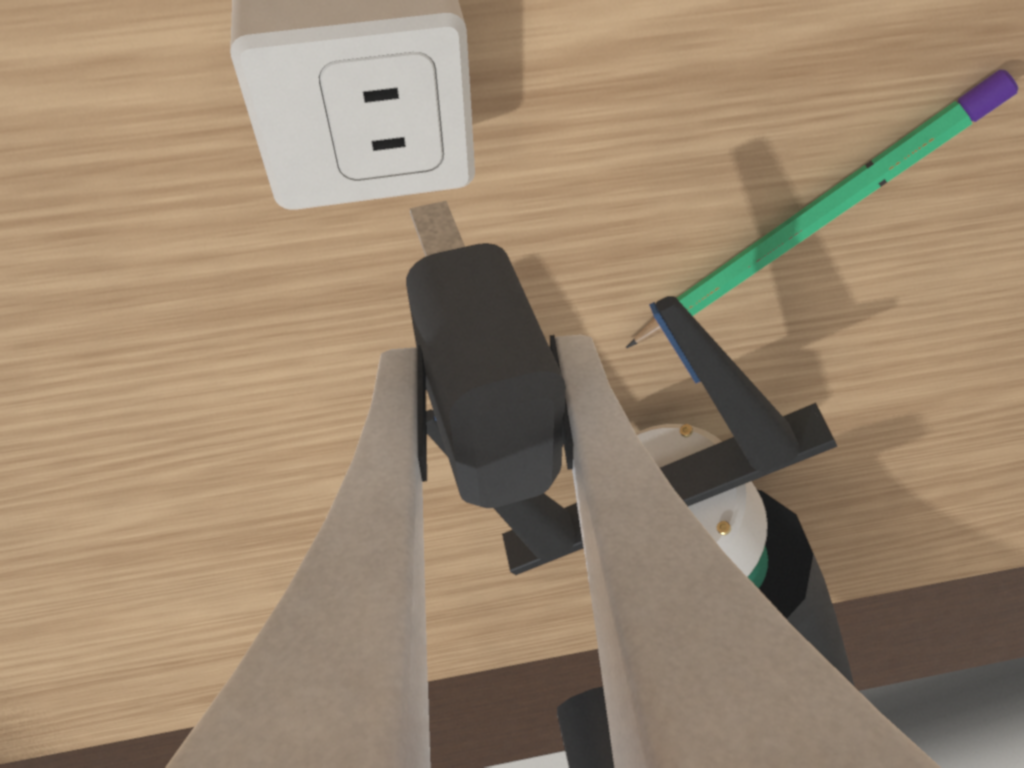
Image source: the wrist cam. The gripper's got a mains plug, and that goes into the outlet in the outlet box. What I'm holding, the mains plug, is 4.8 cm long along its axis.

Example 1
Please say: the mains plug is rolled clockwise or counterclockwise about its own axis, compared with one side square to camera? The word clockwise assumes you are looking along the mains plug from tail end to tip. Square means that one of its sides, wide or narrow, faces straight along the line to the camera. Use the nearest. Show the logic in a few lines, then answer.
Across its tip, its midline runs from x=413, y=239 to x=449, y=231
Square to the camera, that would run from x=414, y=241 to x=448, y=229
So it's rolled about 10° clockwise
Final answer: Clockwise

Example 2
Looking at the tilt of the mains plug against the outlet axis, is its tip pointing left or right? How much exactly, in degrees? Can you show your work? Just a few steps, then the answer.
Tip at x=431, y=235
30 mm back along its center line: x=478, y=361
If it were straight, that would be at x=456, y=367
The difference has a component of 23.2 px right
At about 6.59 px/mm, that's 23.2 / 6.59 = 3.5 mm
Its tail end leans asin(3.5 / 30) = 7° that way, so its tip points left
Final answer: Left, 7°

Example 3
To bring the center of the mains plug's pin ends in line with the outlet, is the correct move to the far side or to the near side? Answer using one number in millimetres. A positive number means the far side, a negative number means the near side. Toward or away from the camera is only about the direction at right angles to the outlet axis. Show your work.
Tip at x=431, y=235, outlet at x=385, y=120
Gap along the axis ≈ 54.0 mm
Pushed straight in, it lands at x=399, y=65
Its miss has a component of 52.6 px to the near side
Scale that way ≈ 4.11 px/mm
Offset = 52.6 / 4.11 = 12.8 mm
Final answer: 12.8

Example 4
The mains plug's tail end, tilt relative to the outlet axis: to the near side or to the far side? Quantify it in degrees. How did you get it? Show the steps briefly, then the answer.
Tip at x=431, y=235
30 mm back along its center line: x=478, y=361
If it were straight, that would be at x=456, y=367
The difference has a component of 1.8 px to the near side
At about 4.15 px/mm, that's 1.8 / 4.15 = 0.4 mm
Its tail end leans asin(0.4 / 30) = 1° that way, so its tip points to the far side
Final answer: Near side, 1°
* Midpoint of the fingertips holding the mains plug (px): x=487, y=352
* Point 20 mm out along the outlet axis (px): x=393, y=176
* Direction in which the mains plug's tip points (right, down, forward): [-0.30, -0.74, 0.60]
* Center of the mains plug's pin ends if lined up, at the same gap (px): x=412, y=291
